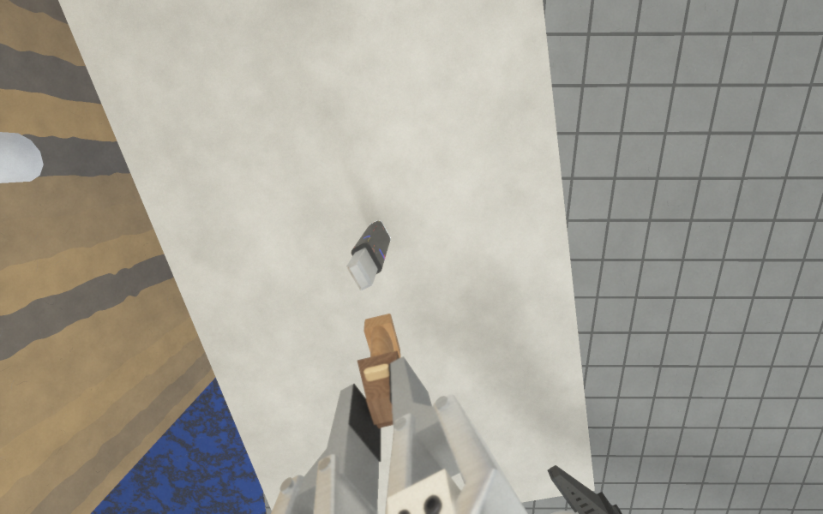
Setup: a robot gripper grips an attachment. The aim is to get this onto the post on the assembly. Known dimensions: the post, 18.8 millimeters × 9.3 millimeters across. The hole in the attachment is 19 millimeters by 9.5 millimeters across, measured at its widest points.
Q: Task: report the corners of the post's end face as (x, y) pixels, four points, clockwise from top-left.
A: [347, 267], [357, 262], [370, 285], [360, 289]

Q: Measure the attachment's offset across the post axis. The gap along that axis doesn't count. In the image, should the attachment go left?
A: Yes

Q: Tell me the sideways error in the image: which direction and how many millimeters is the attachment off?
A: Right, 23.5 mm

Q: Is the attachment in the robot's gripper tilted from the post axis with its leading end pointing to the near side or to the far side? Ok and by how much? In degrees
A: 1 degree to the near side

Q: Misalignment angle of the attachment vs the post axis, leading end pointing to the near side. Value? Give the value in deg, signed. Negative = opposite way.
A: 1

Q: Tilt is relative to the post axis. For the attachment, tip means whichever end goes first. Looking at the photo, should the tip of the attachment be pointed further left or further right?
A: It should be pointed further right.

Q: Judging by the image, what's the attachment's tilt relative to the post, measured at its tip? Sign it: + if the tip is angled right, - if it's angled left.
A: -5°

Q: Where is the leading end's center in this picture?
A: [382, 334]

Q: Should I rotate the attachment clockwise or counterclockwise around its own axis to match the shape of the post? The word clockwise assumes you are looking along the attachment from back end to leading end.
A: Counterclockwise

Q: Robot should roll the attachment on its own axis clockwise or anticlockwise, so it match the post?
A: anticlockwise

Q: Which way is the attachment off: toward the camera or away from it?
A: Away from the camera, 21.5 mm.

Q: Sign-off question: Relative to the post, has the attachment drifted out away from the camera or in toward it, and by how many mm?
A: Out away from the camera, 21.5 mm

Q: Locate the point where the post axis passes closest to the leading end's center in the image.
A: [352, 289]

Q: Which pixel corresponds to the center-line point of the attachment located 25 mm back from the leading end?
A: [382, 359]

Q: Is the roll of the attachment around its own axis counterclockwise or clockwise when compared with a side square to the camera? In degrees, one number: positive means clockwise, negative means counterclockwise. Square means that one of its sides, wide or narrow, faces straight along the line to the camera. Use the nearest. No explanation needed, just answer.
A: -14

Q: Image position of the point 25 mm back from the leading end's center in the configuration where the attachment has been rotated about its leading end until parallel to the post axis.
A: [378, 358]

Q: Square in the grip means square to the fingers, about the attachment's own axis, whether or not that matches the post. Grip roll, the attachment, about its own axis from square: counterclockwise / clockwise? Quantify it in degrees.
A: 17 degrees clockwise

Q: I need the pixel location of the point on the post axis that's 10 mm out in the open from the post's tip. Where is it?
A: [356, 281]

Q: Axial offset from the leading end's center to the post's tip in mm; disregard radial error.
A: 23.9 mm

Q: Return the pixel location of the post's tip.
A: [359, 276]
